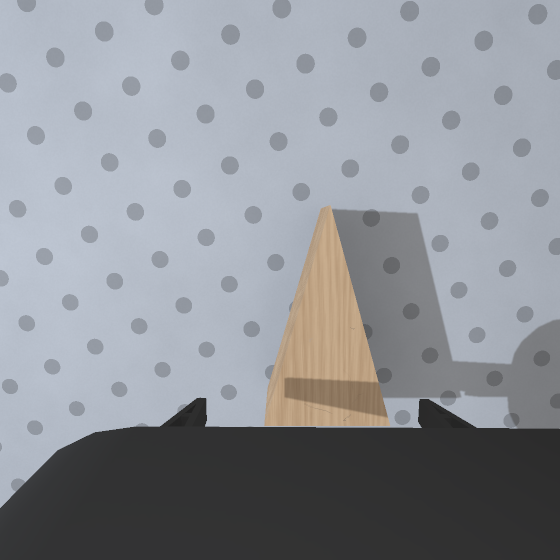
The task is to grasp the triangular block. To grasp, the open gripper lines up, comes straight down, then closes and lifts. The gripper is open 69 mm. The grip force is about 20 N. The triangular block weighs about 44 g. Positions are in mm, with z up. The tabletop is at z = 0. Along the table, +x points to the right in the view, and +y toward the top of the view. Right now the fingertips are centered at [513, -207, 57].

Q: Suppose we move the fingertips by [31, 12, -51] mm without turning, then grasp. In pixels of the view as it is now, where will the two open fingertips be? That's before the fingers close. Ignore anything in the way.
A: [296, 330] and [448, 331]

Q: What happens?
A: A finger hits the triangular block on the way in.

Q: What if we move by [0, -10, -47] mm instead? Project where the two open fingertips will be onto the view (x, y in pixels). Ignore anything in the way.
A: [227, 379] and [380, 379]

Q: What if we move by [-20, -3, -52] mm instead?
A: [186, 360] and [335, 360]

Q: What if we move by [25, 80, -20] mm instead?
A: [282, 163] and [481, 163]
